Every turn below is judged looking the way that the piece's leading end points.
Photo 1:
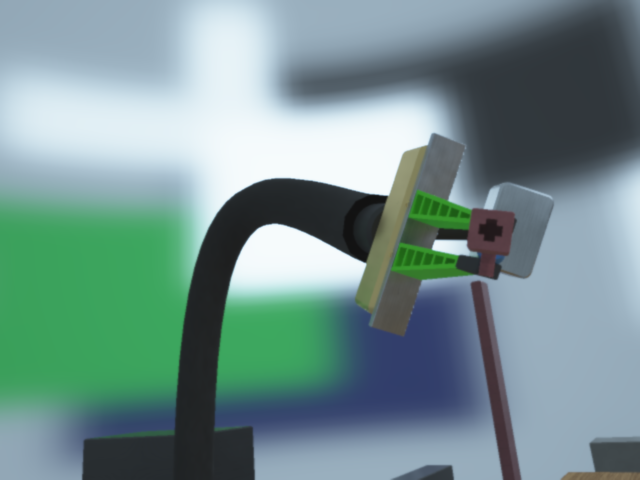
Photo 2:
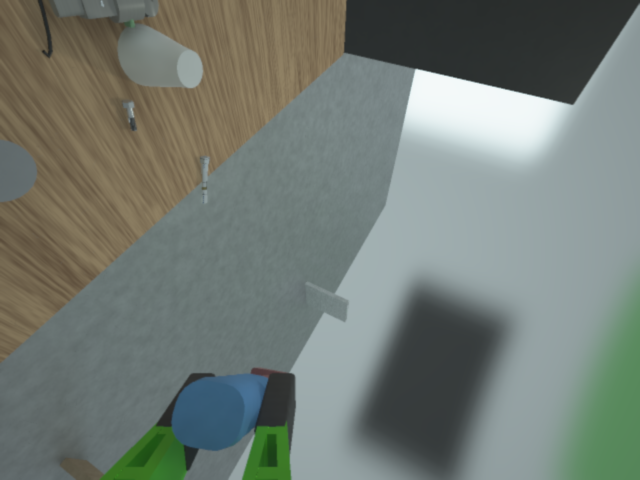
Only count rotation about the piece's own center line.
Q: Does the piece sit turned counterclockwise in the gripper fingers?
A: No
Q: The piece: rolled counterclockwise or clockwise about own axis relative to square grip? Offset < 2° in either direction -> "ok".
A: Clockwise
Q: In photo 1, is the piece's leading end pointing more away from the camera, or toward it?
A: Toward
